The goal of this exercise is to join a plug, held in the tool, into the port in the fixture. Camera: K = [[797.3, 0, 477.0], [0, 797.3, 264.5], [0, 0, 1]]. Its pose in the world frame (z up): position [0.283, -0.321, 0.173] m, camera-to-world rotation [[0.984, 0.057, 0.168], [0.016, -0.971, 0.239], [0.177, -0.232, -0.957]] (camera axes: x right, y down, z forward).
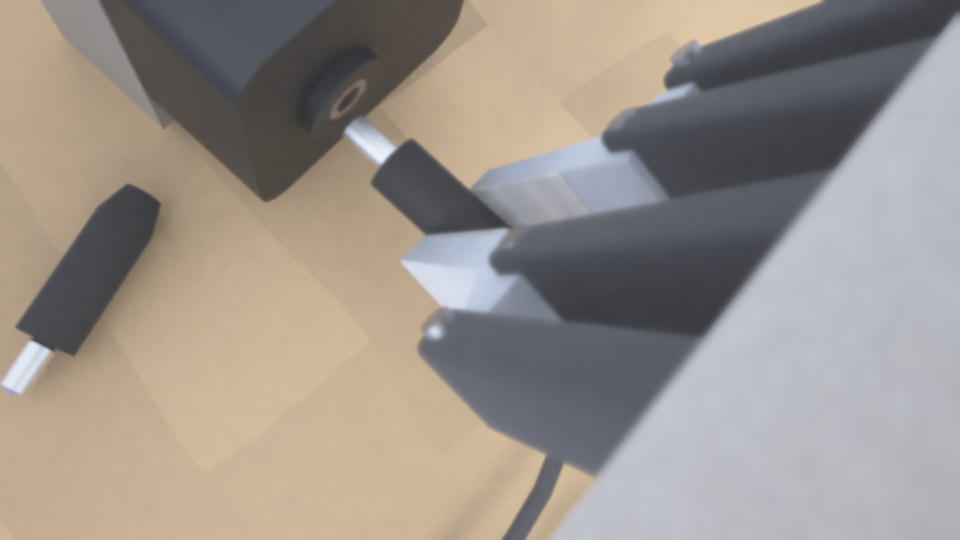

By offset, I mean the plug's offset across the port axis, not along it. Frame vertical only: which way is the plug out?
Toward the bottom
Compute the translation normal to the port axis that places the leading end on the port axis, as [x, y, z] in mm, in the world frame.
[0.6, 0.7, 6.9]
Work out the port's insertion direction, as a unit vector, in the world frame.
[-0.76, 0.65, 0.00]
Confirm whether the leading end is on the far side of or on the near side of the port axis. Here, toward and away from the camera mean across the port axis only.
Far side
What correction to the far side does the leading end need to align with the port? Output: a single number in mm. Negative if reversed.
-6
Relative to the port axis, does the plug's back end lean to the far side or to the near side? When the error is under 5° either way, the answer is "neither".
neither
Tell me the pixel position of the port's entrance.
(348, 99)
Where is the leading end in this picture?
(350, 123)
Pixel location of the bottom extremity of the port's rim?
(337, 111)
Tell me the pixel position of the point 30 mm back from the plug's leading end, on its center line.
(465, 229)
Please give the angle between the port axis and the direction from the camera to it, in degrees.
74°
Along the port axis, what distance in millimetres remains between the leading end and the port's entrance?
2 mm
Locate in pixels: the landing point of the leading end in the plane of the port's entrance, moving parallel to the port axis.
(344, 118)
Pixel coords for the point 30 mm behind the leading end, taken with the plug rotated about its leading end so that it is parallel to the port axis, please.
(465, 229)
